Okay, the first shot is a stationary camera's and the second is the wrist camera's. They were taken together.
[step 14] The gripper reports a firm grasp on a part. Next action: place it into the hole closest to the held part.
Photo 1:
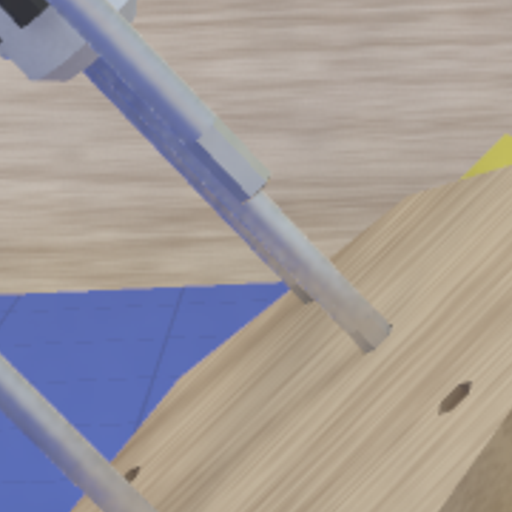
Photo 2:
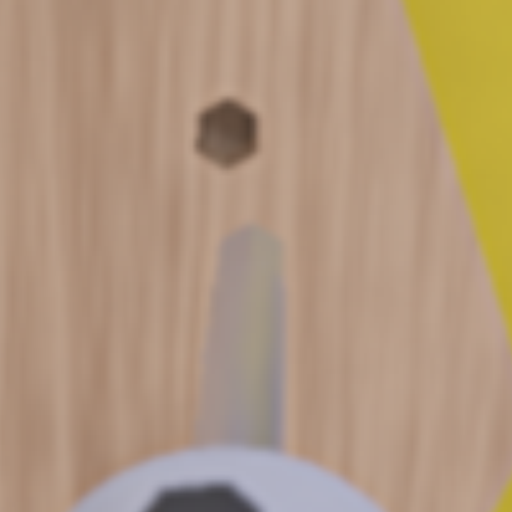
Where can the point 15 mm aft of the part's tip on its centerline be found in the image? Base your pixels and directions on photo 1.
(173, 101)
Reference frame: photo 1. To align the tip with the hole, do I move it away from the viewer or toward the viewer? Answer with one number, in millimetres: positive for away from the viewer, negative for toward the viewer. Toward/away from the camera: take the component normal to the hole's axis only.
+2
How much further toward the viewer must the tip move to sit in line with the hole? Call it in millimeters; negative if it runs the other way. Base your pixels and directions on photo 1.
-2
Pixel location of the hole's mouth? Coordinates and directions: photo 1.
(454, 397)
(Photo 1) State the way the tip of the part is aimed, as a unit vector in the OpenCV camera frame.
[0.66, 0.73, 0.18]
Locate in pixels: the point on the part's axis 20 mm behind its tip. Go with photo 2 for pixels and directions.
(245, 345)
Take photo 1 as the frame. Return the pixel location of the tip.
(257, 189)
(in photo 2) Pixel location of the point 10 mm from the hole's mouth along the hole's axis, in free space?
(227, 163)
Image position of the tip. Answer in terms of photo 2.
(251, 258)
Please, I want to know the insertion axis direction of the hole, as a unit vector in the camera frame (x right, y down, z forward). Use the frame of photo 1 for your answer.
[0.65, 0.73, 0.21]
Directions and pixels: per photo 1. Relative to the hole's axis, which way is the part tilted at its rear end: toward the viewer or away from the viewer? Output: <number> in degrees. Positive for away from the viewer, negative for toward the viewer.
+1.4
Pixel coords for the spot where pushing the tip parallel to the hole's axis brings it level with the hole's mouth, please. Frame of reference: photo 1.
(458, 401)
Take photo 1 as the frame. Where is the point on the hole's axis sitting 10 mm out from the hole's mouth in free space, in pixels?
(402, 342)
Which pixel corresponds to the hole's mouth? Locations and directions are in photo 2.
(227, 134)
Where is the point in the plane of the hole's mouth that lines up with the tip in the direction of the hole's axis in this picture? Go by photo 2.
(247, 135)
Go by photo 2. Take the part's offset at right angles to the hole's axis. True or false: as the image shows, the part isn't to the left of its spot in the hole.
True
